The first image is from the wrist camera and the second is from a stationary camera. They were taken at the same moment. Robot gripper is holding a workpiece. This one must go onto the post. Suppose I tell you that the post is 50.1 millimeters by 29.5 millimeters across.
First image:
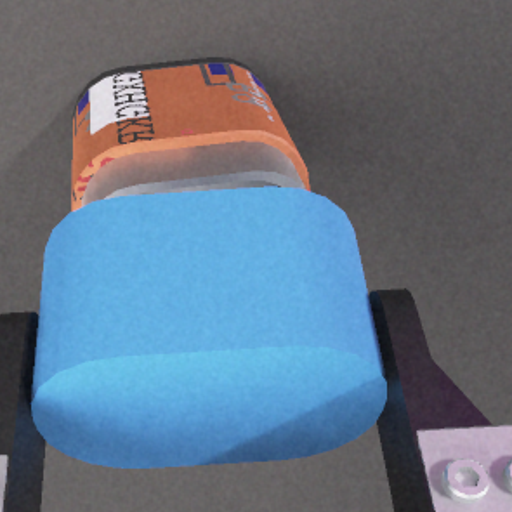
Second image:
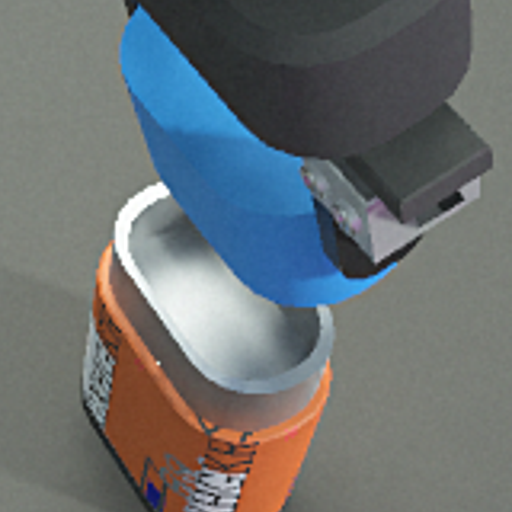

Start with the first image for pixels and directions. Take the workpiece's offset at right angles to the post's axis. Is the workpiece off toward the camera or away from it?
toward
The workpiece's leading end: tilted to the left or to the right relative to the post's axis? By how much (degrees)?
7.2° right
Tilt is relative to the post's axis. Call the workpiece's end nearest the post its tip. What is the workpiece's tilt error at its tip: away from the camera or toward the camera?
The tip is off by 14.8° toward the camera.
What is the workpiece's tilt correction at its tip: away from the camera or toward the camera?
The tip needs 14.8° away from the camera.
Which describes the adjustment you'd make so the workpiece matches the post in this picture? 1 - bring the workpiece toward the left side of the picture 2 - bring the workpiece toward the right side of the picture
2
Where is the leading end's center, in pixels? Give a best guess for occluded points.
(200, 263)
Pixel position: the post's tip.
(200, 242)
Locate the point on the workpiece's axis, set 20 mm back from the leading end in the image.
(206, 353)
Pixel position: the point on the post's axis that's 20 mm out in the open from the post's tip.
(213, 295)
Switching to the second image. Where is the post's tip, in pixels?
(222, 281)
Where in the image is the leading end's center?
(278, 180)
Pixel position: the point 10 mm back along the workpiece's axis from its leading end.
(271, 151)
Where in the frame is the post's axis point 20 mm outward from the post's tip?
(237, 222)
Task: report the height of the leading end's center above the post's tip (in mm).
24
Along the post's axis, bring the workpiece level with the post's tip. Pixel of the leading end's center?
(258, 252)
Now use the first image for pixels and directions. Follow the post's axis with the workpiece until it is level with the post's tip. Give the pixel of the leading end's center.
(186, 201)
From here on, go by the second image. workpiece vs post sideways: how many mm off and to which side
5 mm, right
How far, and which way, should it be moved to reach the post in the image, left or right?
5 mm left
